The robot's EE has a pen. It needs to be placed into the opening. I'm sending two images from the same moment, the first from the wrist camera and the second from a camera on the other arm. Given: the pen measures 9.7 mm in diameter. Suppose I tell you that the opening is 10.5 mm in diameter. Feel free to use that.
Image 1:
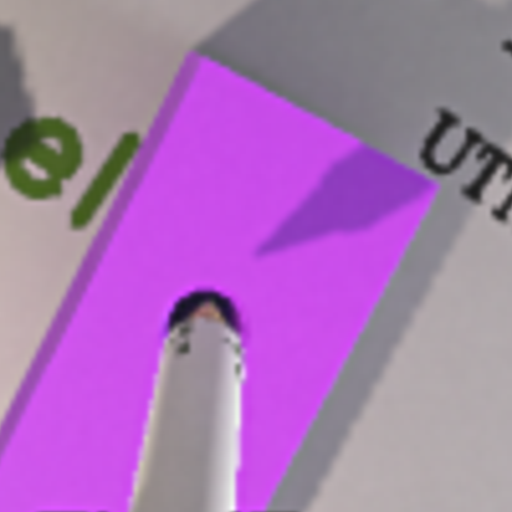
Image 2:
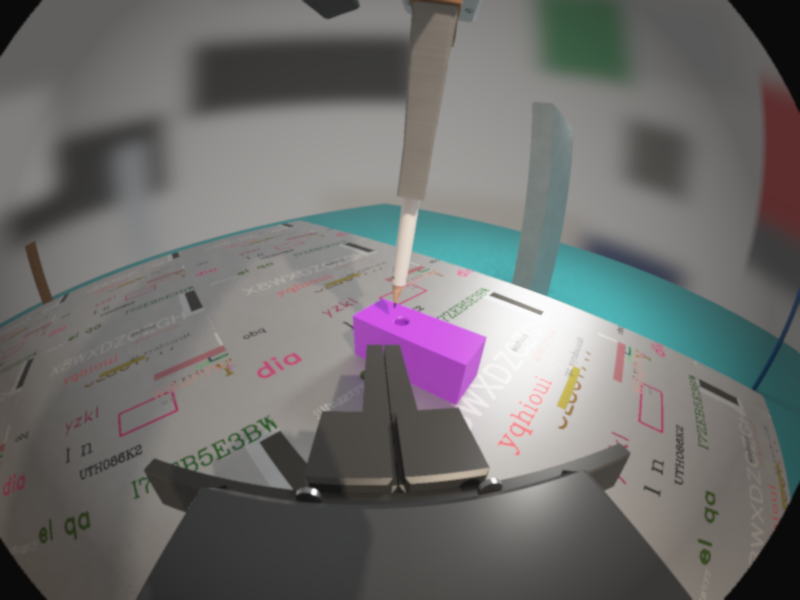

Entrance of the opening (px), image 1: (205,328)
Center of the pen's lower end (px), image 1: (209,303)
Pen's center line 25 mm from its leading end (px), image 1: (201,367)
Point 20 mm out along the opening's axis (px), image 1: (215,359)
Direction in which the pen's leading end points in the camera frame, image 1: [0.00, -0.36, 0.93]
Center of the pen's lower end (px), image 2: (394,308)
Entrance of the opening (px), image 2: (401,321)
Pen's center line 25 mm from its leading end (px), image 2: (399,277)
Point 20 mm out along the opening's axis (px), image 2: (402,296)
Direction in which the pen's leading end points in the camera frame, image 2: [-0.11, 0.82, 0.57]
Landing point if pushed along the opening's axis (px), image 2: (393,320)
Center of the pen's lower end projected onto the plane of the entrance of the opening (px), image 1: (204,290)

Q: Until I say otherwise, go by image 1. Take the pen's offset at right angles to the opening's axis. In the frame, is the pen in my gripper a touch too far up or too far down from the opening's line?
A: up

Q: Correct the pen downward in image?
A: Yes

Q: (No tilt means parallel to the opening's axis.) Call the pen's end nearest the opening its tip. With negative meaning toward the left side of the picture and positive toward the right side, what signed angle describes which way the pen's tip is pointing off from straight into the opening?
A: +6°

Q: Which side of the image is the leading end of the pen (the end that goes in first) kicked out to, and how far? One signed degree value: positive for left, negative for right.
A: -6°

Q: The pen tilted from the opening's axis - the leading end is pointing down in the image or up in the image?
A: Up

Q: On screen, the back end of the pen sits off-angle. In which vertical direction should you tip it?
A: Up

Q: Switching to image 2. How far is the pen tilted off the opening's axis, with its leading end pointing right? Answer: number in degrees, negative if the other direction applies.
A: -6

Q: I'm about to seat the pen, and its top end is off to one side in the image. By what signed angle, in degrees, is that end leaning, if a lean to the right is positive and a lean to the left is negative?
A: 6°
